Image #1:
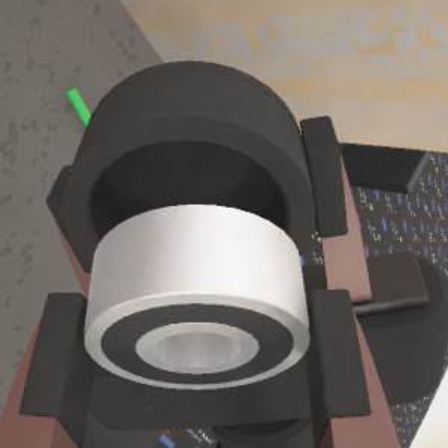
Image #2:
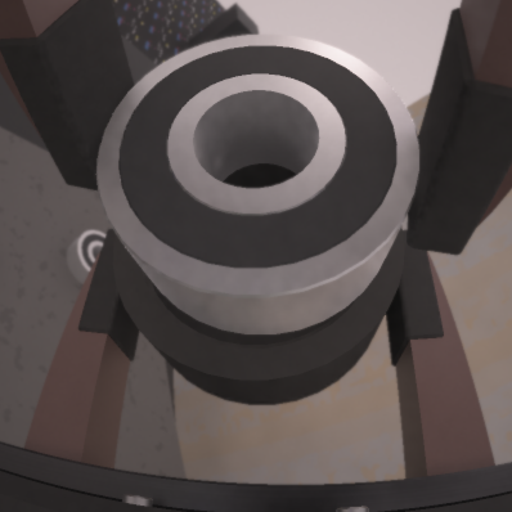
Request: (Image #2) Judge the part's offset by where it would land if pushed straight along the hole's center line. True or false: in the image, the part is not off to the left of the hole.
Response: True
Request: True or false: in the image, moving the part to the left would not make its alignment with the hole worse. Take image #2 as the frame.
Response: True
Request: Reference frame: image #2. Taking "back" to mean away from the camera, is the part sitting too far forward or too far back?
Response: too far forward
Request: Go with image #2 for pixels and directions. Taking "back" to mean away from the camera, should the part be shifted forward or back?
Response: back
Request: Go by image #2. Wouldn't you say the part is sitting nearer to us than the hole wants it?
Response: Yes
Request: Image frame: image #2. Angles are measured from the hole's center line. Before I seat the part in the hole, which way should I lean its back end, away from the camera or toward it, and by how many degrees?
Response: Away from the camera, by 6.7 degrees.
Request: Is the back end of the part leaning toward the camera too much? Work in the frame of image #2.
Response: Yes
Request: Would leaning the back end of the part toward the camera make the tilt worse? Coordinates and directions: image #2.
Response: Yes
